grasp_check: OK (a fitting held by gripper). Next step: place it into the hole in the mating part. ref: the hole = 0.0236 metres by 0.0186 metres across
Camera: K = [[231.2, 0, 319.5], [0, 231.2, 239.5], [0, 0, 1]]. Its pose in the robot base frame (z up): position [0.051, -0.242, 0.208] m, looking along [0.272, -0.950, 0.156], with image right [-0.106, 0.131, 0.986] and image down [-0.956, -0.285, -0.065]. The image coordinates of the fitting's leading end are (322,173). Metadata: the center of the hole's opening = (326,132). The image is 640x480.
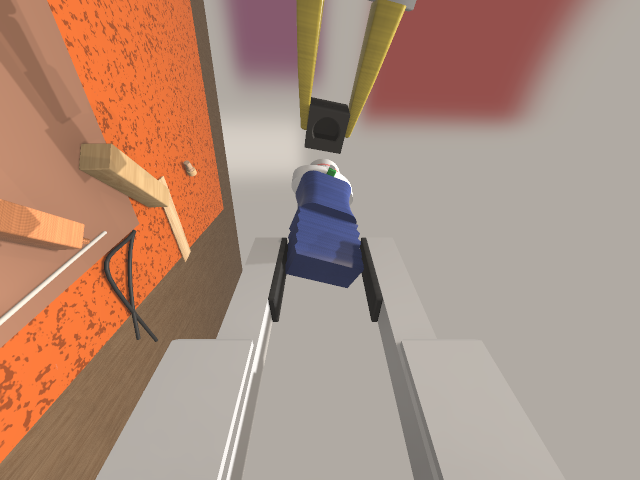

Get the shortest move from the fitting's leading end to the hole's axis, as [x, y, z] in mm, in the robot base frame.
[0.6, 2.4, 3.5]
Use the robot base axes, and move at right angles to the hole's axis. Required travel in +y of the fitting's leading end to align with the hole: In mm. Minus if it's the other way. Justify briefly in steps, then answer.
Move right ≈ 3.8 mm, along [-0.08, 0.17, 0.98]
Move away from the camera ≈ -2.0 mm, along [-0.48, -0.87, 0.11]
y: 3.8 × 0.17 + -2.0 × -0.87 = 2.4 mm
=> 2.4
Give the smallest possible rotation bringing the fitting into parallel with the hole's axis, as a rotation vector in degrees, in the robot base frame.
[0, 0, 0]
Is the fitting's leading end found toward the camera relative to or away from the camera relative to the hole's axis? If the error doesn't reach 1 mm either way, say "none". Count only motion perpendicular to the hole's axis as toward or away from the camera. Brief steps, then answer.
Tip at (322,173), hole at (326,132)
Gap along the axis ≈ 68.4 mm
Pushed straight in, it lands at (322,134)
Its miss has a component of 2.2 px away from the camera
Scale that way ≈ 1.14 px/mm
Offset = 2.2 / 1.14 = 1.9 mm
=> away
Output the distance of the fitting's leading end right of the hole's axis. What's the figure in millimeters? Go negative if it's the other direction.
-3.8
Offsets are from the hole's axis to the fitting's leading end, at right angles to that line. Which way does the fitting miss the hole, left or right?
left
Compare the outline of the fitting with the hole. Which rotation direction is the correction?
Counterclockwise
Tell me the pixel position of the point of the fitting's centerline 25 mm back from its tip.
(323,194)
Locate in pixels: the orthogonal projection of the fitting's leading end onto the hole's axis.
(328,170)
